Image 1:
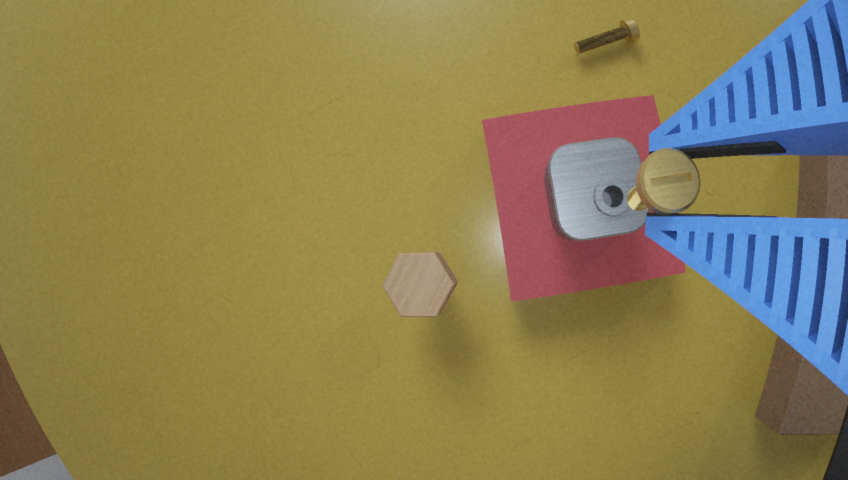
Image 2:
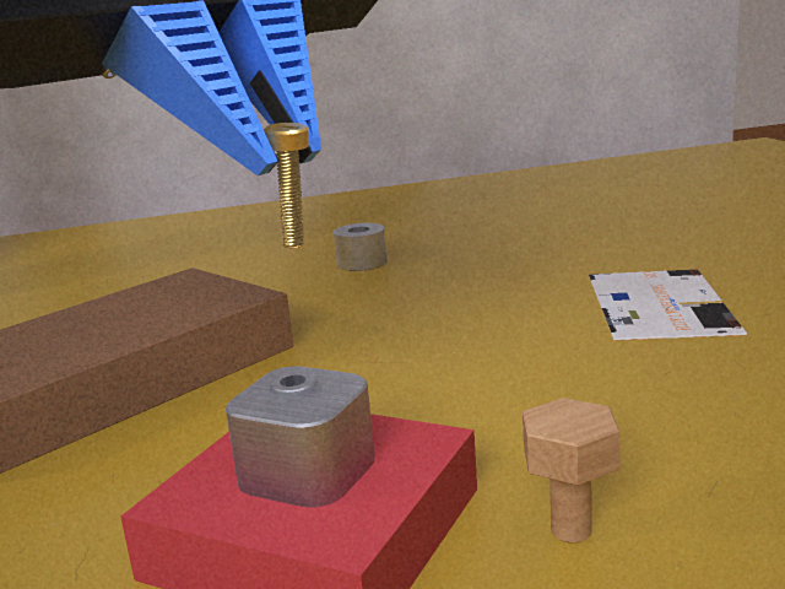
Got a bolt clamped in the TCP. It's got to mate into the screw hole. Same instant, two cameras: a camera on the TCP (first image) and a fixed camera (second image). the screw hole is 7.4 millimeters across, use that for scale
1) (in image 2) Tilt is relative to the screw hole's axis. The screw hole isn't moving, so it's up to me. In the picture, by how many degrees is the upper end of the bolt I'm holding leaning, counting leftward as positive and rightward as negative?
-3°
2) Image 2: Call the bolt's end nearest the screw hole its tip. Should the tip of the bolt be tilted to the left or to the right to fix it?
The tip should be tilted to the right.
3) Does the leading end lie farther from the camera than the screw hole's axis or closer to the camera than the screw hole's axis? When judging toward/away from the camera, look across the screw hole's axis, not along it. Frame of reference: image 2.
Farther
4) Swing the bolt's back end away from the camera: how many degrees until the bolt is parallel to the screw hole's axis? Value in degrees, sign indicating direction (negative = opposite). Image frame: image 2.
4
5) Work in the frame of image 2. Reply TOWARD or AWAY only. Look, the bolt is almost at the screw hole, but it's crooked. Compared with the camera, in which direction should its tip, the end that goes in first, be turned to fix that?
TOWARD
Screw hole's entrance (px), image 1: (613, 196)
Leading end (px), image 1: (637, 199)
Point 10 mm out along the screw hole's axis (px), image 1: (620, 193)
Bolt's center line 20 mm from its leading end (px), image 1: (656, 188)
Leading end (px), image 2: (293, 244)
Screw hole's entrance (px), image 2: (292, 380)
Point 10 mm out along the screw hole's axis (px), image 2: (288, 347)
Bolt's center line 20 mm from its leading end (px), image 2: (288, 171)
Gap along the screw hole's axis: 38.4 mm
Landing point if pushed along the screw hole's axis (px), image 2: (309, 376)
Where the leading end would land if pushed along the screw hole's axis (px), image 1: (605, 209)
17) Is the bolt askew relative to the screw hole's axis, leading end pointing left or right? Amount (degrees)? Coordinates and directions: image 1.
5 degrees right
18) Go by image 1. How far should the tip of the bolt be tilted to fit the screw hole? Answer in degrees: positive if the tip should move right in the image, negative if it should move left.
-5°
